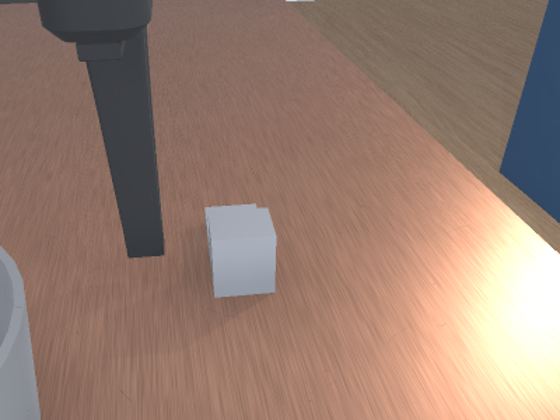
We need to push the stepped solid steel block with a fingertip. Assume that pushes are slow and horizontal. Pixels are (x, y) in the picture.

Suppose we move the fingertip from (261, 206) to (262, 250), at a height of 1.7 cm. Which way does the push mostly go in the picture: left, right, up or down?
down

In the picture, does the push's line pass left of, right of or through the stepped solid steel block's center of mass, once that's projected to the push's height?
Right of it

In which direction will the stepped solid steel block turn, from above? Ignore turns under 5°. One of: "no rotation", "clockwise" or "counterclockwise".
clockwise
